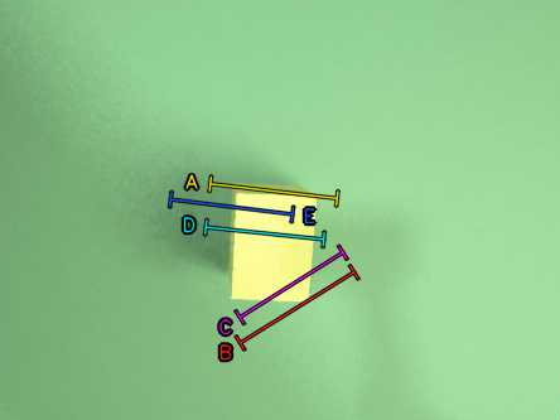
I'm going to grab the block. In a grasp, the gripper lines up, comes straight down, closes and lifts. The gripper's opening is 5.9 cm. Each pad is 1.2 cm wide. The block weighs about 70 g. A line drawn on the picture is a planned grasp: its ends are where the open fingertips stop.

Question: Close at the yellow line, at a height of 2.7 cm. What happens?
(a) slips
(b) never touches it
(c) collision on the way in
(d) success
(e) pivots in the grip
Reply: d
